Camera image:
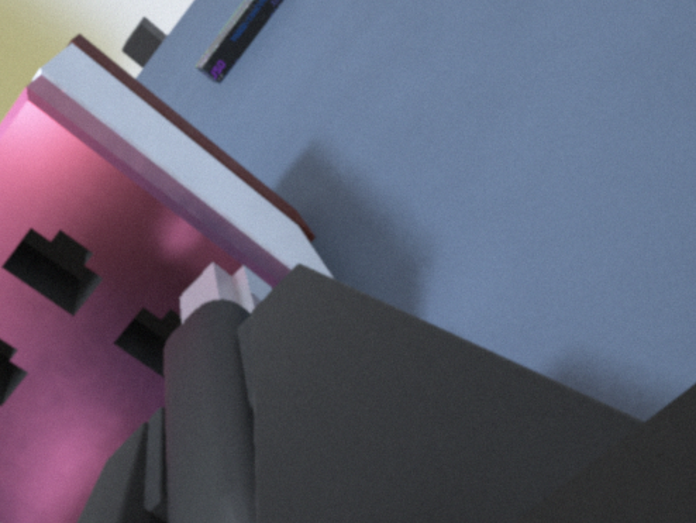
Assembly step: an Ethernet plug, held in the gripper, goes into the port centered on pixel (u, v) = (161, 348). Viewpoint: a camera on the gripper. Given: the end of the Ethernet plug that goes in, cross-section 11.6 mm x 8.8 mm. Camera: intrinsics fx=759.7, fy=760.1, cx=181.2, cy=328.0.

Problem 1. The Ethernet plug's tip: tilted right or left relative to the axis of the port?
Right

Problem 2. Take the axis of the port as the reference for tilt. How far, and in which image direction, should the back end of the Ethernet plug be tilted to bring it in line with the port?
1.8° to the right

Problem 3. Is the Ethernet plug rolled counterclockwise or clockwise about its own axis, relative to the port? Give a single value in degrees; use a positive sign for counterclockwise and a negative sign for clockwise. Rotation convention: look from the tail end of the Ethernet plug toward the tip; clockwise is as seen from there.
-1.6

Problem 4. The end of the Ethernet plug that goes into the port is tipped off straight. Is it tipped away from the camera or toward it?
toward

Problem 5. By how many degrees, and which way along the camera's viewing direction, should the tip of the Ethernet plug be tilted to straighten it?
4.2° away from the camera

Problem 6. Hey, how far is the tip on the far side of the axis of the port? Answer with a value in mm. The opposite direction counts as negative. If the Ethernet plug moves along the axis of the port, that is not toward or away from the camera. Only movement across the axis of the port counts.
-9

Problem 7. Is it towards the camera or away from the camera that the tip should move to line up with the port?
Away

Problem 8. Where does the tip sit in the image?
(228, 304)

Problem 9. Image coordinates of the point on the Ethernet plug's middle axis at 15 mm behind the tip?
(240, 362)

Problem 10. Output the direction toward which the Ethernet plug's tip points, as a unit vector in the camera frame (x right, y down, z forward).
[-0.03, -0.48, 0.88]

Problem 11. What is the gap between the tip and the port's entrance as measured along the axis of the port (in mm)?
8

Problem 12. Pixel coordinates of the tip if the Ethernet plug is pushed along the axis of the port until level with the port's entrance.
(222, 282)

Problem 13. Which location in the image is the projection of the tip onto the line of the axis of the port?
(162, 374)

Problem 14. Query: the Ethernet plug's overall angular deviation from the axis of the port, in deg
4.6
